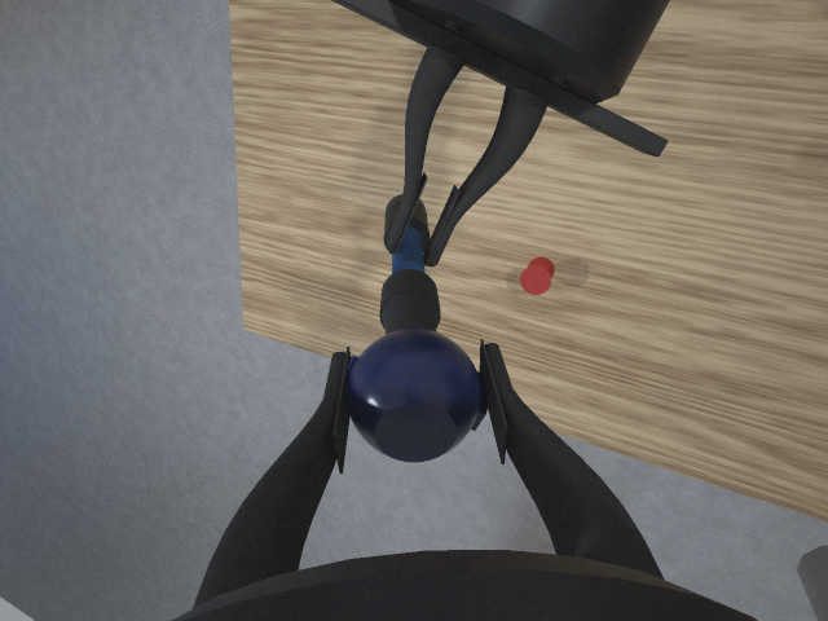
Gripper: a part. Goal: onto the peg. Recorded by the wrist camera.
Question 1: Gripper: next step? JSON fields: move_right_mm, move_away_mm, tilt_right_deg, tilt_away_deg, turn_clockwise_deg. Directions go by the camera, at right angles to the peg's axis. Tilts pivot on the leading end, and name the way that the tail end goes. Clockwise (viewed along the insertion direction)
{"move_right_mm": 0.0, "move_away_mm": 0.0, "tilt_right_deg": 0, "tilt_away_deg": 0, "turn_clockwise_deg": 0}
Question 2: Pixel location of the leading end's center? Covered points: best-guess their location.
(409, 294)
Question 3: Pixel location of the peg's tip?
(408, 276)
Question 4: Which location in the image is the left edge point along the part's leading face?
(381, 295)
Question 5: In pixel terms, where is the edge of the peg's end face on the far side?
(409, 291)
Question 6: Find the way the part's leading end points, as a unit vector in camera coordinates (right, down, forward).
[-0.03, -0.51, 0.86]
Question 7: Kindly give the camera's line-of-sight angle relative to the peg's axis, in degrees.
27
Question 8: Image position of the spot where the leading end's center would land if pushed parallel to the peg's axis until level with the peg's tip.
(408, 276)
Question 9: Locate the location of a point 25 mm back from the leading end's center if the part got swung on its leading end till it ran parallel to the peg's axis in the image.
(411, 337)
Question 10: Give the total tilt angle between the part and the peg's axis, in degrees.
0
